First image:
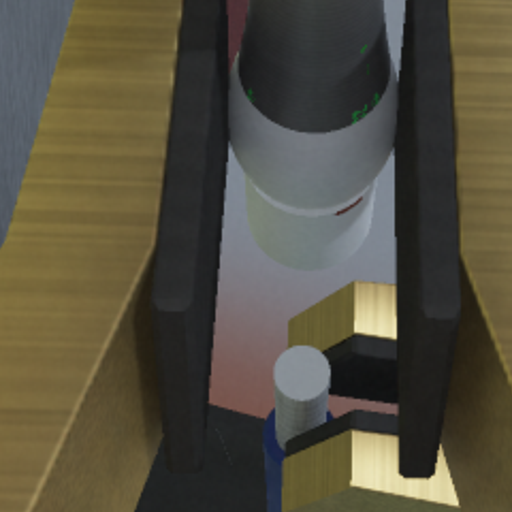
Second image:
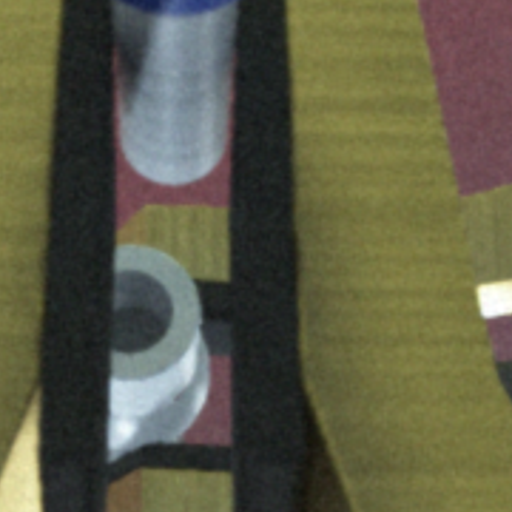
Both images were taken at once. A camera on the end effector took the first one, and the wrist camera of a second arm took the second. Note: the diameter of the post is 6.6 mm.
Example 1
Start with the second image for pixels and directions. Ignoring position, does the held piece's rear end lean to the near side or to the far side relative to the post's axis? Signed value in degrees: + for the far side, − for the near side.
0.0
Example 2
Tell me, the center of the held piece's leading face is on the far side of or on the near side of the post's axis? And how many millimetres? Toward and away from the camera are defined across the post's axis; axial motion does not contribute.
0 mm
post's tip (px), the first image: [302, 372]
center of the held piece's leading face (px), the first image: [309, 212]
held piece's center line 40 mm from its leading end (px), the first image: [316, 4]
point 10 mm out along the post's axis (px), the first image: [302, 349]
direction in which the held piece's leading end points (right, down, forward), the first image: [-0.05, 0.41, 0.91]
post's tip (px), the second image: [173, 133]
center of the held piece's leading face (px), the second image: [129, 311]
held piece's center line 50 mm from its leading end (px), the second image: [137, 430]
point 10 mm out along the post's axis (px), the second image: [173, 183]
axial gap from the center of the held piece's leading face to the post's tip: 44 mm
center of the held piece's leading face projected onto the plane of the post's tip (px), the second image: [118, 136]
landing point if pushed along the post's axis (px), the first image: [305, 344]
